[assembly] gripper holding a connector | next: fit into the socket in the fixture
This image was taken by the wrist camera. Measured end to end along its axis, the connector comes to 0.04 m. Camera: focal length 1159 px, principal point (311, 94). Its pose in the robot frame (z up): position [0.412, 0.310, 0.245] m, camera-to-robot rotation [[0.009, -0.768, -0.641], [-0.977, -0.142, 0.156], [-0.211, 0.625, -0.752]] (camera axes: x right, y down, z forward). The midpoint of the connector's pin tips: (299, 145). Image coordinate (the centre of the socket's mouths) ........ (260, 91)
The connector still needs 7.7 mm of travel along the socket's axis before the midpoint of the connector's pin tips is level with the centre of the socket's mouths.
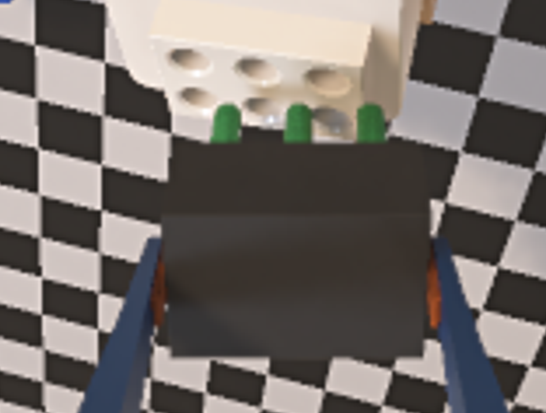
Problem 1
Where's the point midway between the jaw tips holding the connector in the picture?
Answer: (297, 247)

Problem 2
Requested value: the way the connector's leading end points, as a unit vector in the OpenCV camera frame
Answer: [0.00, -0.46, 0.89]

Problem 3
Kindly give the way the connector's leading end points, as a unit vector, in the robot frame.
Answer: [-0.21, 0.20, -0.96]

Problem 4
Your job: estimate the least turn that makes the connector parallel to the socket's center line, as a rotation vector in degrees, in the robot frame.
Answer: [-12, -29, -4]

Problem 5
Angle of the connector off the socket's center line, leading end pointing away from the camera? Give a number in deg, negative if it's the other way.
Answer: 31

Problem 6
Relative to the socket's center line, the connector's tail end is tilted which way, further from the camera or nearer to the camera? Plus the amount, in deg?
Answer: 31 deg nearer

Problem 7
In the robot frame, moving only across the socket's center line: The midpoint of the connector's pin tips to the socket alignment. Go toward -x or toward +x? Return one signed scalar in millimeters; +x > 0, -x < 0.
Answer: 3.1

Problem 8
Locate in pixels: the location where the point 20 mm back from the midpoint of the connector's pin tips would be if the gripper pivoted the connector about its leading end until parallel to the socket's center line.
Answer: (273, 250)

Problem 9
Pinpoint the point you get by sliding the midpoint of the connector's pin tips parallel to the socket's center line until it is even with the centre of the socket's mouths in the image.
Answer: (308, 108)

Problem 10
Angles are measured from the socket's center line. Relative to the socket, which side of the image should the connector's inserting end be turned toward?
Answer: Right

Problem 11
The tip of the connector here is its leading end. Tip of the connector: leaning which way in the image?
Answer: Left

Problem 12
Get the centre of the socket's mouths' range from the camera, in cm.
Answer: 20.2 cm

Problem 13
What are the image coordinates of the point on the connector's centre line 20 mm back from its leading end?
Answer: (298, 210)
